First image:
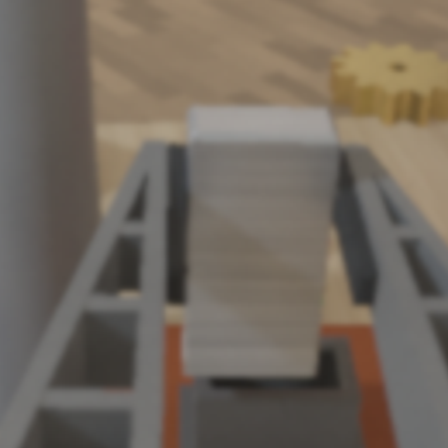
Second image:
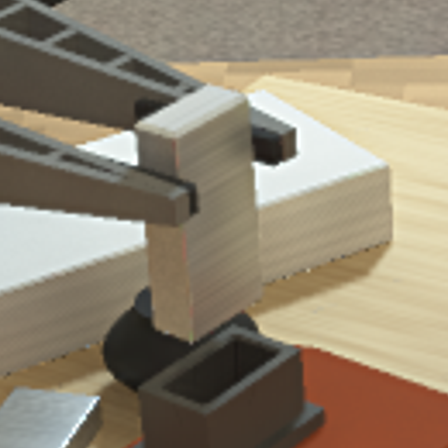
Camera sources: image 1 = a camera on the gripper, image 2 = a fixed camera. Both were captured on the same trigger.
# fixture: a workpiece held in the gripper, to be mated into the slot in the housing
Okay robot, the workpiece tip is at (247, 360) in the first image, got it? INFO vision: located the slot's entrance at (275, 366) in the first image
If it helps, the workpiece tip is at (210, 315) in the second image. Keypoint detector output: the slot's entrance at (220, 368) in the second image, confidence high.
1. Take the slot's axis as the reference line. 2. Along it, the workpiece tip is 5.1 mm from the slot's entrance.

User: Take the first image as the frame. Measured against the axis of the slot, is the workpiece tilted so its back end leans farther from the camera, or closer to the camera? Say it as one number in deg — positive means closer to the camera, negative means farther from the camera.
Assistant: 0

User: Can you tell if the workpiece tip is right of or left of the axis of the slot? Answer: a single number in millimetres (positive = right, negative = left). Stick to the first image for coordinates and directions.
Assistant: -4

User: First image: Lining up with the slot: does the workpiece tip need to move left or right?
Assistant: right

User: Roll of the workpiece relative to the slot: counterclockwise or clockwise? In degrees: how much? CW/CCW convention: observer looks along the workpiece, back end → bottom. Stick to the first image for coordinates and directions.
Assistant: 0°

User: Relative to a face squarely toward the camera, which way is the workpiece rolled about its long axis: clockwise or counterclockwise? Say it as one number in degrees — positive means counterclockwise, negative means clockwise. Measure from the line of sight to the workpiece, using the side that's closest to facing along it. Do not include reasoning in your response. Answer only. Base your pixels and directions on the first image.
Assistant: 6

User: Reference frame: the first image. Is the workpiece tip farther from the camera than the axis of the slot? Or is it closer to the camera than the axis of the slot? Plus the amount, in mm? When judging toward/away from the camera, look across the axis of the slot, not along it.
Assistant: closer, 6 mm

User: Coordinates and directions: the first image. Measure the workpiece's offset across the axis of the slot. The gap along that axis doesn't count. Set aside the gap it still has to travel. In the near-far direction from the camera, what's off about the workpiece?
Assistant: It's too near the camera.
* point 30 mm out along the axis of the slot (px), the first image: (292, 168)
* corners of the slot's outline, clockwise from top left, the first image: (210, 345), (334, 346), (342, 386), (212, 386)
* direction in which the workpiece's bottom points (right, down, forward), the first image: [-0.02, 0.86, 0.51]
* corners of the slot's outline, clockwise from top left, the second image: (159, 385), (235, 334), (280, 351), (204, 403)
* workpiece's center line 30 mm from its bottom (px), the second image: (193, 130)
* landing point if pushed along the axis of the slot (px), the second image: (212, 345)
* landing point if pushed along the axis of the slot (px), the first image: (245, 390)

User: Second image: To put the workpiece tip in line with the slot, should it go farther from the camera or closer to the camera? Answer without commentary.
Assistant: closer

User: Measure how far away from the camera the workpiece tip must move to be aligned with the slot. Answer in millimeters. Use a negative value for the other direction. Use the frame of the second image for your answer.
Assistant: -7
